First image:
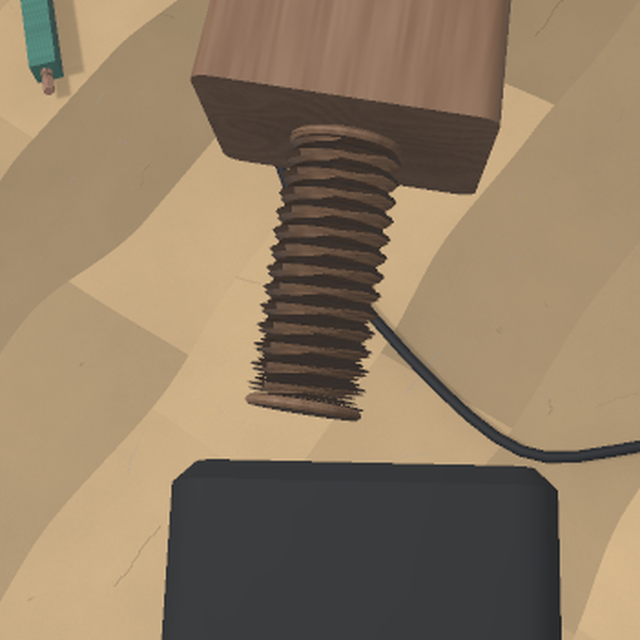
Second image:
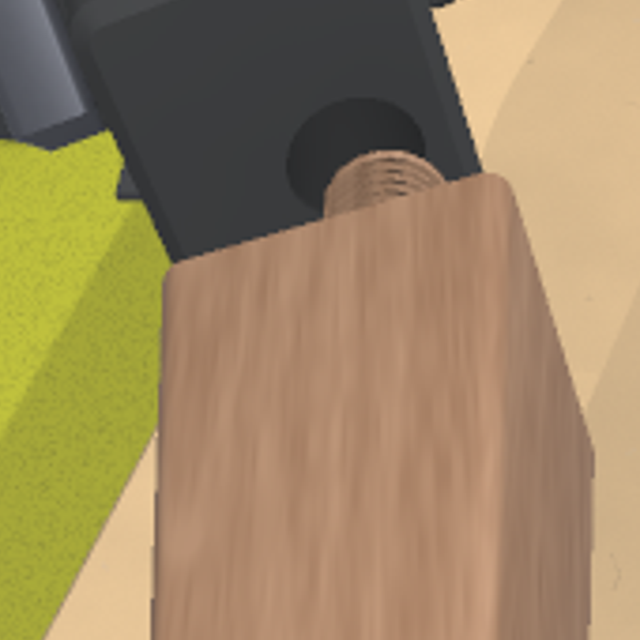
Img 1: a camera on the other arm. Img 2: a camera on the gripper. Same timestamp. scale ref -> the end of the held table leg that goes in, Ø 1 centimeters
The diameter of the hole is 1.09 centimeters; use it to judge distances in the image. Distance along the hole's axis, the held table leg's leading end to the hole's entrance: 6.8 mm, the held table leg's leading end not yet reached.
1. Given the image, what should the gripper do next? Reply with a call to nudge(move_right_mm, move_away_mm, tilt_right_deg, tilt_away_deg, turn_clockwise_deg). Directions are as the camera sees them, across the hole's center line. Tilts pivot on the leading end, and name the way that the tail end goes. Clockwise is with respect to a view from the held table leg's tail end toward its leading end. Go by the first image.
nudge(1.4, -0.4, -7, 9, 0)
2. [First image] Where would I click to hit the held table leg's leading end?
(302, 412)
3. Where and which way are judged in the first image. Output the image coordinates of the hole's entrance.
(316, 495)
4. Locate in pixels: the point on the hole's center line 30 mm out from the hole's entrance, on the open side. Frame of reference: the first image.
(328, 149)
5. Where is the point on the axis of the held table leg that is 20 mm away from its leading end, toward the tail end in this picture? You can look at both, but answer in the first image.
(341, 176)
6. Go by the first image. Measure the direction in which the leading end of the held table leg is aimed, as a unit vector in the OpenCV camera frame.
[-0.16, 0.98, -0.13]
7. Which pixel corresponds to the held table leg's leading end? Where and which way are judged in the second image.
(389, 208)
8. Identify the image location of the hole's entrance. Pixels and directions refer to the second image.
(356, 161)
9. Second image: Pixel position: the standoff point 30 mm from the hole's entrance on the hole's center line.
(422, 402)
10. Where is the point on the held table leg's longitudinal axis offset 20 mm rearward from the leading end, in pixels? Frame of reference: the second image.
(385, 349)
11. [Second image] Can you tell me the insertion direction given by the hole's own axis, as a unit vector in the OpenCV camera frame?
[-0.15, -0.74, 0.65]
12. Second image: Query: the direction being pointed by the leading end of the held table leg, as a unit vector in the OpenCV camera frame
[0.02, -0.68, 0.73]
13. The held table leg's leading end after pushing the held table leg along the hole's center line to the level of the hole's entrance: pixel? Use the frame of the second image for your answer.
(375, 158)
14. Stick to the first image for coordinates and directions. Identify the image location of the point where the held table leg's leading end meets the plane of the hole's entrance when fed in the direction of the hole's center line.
(299, 495)
